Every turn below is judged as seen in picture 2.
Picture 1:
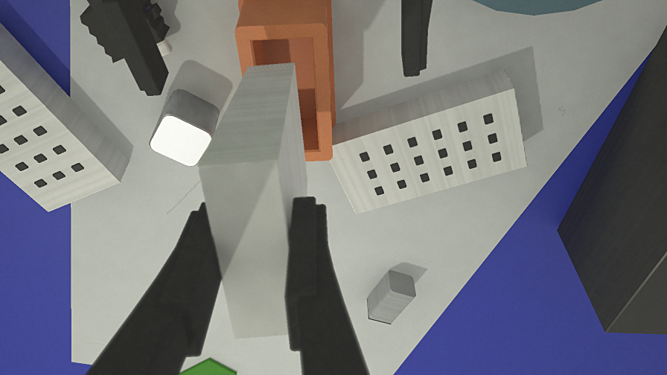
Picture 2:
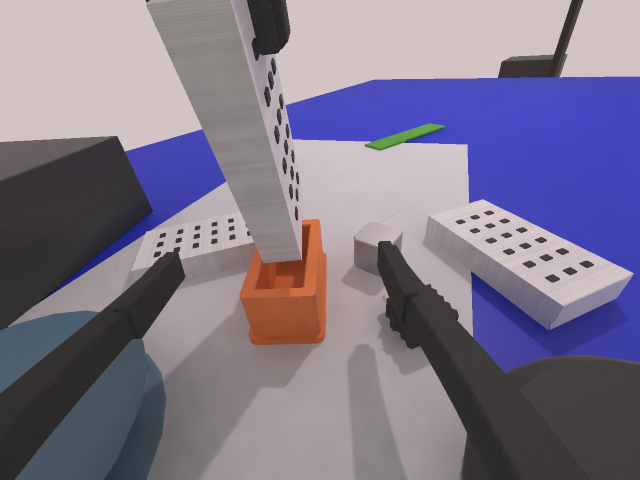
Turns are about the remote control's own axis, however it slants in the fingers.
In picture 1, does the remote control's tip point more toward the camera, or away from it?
Away

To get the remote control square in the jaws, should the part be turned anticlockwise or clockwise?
Clockwise
